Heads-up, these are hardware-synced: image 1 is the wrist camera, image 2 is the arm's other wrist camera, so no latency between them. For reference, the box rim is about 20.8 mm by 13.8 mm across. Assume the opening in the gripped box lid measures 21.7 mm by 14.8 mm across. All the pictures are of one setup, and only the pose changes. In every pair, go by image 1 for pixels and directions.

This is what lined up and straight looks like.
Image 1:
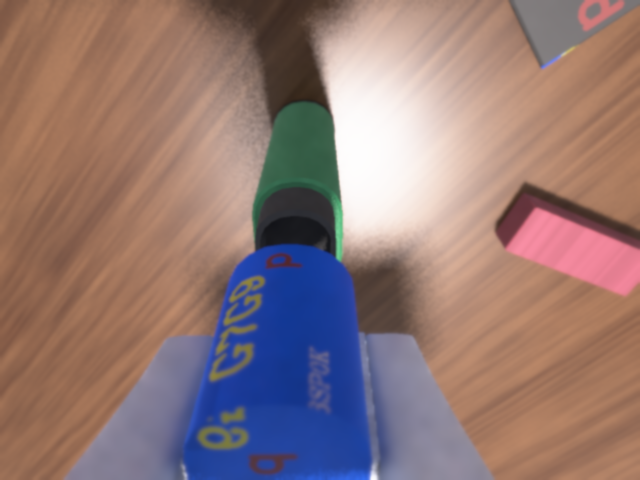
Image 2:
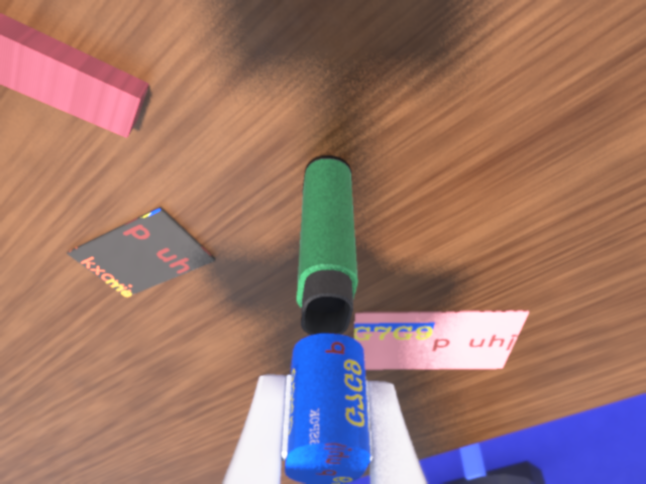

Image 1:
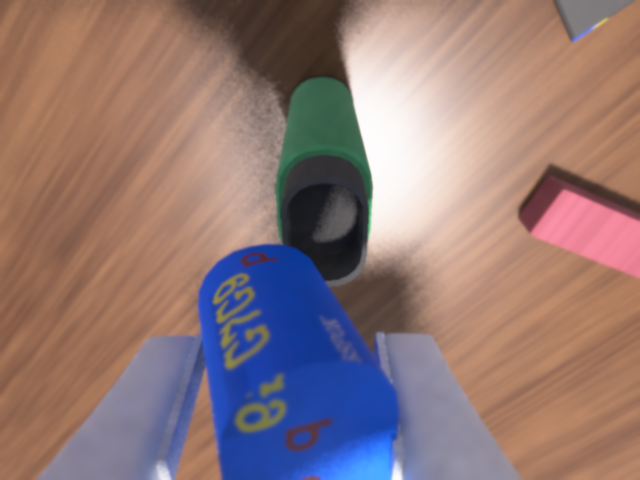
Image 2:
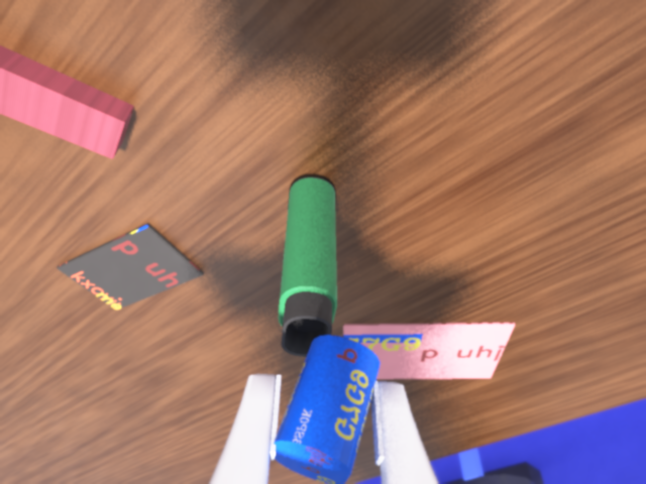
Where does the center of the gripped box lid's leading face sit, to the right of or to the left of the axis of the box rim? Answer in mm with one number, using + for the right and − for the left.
-8.6
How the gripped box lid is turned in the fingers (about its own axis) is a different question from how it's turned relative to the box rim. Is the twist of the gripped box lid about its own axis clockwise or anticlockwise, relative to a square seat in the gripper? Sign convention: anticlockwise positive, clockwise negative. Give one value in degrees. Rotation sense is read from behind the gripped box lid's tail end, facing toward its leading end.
1

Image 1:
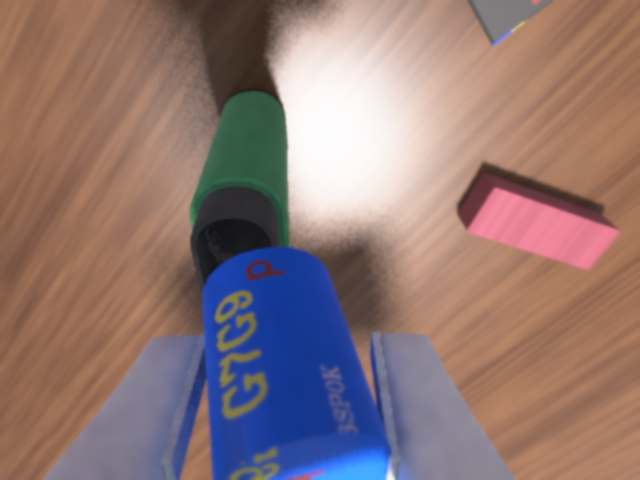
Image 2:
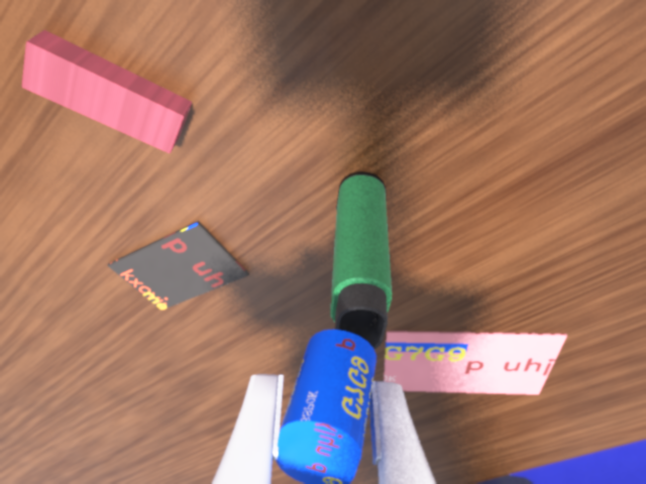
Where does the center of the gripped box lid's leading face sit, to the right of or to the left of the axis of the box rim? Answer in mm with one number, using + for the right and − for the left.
5.6
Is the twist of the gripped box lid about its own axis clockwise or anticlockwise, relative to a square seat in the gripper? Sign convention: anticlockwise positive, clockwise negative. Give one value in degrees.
-1
